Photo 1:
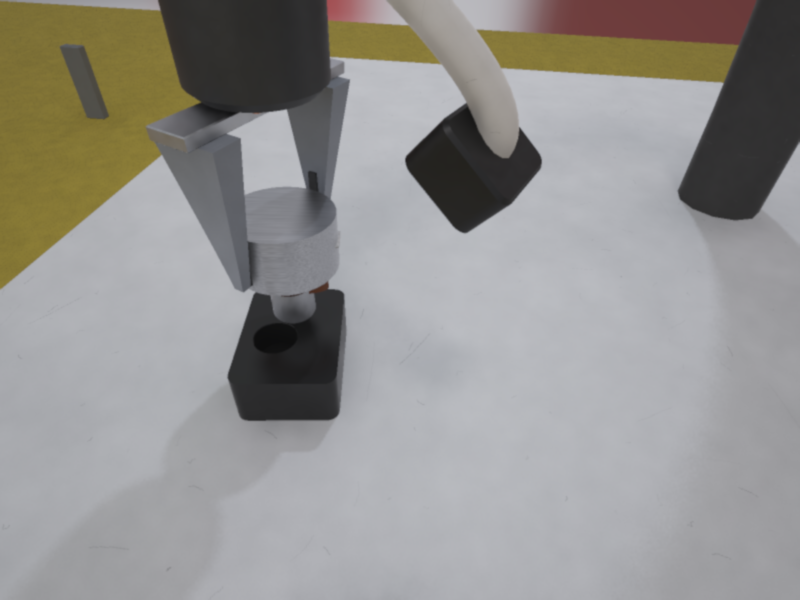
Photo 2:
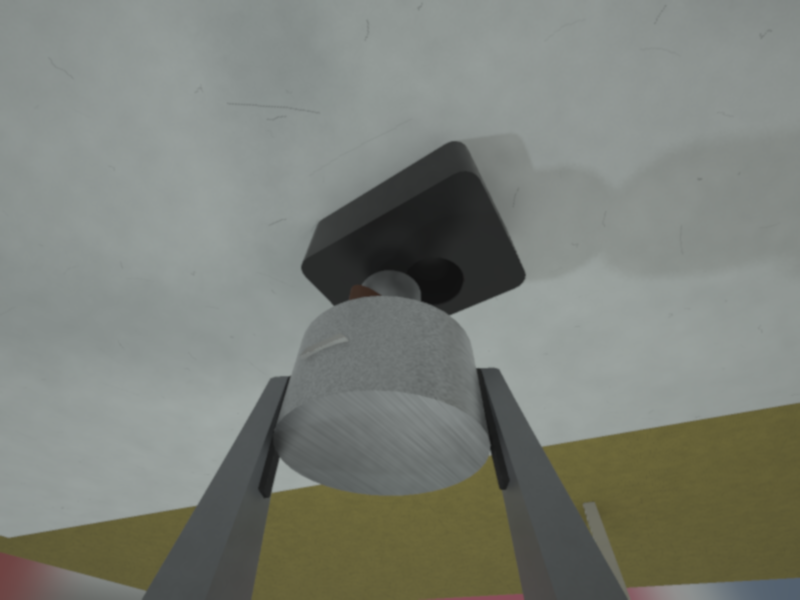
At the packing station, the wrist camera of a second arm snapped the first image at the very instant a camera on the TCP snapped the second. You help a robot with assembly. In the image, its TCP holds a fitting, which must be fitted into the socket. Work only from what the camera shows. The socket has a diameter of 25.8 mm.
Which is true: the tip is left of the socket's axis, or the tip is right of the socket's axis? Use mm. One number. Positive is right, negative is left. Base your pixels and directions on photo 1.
+14
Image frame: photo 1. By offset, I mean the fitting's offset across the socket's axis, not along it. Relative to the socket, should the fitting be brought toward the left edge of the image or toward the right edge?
It should be brought toward the left edge.
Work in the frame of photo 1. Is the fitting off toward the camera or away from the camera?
away from the camera
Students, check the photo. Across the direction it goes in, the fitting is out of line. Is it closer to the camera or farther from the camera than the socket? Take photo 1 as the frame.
Farther
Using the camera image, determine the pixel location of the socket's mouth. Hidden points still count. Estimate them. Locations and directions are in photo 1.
[275, 337]
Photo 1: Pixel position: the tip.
[294, 309]
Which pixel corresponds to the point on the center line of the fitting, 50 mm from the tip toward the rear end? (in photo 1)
[284, 241]
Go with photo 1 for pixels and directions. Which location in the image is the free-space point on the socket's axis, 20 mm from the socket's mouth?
[270, 312]
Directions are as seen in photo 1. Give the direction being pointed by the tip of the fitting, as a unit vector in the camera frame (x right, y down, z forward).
[-0.03, 0.76, 0.65]
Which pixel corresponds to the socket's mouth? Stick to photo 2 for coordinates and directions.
[433, 282]
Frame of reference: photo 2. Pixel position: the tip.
[390, 293]
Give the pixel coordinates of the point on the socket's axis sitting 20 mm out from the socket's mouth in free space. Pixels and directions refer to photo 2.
[436, 314]
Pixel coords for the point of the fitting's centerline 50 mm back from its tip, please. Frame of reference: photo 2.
[384, 397]
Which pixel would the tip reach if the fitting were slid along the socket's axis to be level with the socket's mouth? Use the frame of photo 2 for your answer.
[390, 281]
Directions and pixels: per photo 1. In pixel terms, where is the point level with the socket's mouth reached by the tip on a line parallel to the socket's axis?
[296, 319]
